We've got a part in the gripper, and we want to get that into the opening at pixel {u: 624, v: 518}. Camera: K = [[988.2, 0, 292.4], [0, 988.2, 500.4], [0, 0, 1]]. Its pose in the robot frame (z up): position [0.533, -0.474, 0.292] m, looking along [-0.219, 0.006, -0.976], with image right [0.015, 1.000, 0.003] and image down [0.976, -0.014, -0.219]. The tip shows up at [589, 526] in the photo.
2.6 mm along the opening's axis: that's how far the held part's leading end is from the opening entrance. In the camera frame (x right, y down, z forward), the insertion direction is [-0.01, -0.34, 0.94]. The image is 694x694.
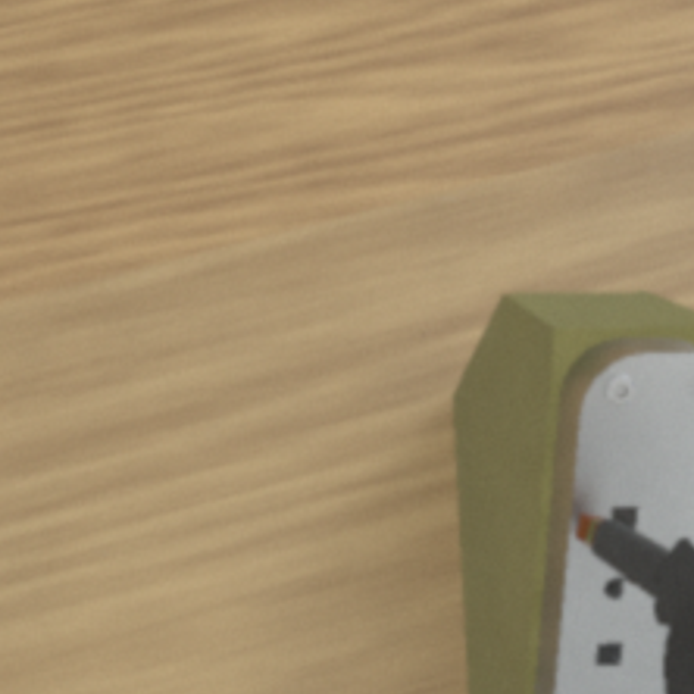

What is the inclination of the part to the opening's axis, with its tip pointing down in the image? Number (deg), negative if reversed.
10
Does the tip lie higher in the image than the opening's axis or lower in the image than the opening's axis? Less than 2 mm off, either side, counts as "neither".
neither
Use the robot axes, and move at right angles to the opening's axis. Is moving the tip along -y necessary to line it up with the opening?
No
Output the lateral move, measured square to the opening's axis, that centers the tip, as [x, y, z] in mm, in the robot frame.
[-0.3, 6.4, 0.2]
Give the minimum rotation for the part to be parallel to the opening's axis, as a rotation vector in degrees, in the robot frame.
[0, 10, 0]
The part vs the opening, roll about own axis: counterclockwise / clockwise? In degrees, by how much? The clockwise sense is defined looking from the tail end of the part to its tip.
Hard to tell from this view: probably between 32 degrees clockwise and 1 degree clockwise. I'd look again from closer, or from another side.
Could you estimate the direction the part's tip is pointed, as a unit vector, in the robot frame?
[-0.39, 0.00, -0.92]
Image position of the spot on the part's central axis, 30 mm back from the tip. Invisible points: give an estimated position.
[660, 573]
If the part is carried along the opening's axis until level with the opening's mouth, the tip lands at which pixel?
[584, 521]
